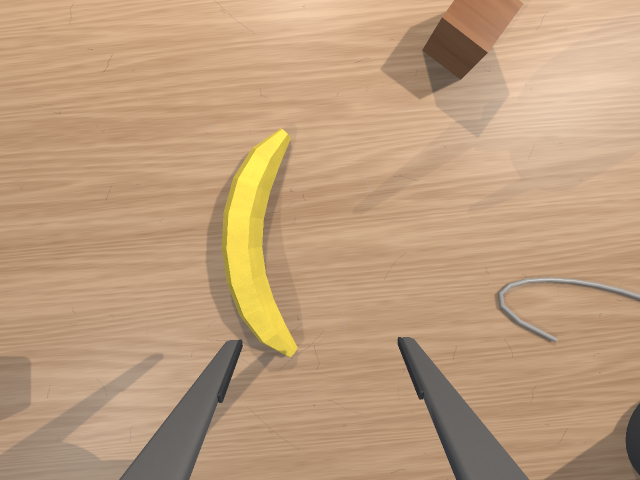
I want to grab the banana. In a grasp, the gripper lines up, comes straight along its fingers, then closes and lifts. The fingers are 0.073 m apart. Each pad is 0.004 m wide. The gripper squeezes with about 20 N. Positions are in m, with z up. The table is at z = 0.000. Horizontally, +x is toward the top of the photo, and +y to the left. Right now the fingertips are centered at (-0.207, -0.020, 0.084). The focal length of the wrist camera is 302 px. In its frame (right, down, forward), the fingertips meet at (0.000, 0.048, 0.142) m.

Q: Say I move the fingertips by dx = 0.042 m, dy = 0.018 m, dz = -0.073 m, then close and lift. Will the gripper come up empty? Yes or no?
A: Yes

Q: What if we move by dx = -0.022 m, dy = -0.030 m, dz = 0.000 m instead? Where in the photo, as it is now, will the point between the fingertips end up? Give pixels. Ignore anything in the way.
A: (383, 387)

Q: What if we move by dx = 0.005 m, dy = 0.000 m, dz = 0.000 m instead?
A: (320, 331)

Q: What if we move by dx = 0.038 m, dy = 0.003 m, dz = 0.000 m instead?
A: (313, 261)

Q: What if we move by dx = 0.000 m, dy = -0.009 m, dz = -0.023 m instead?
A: (335, 324)
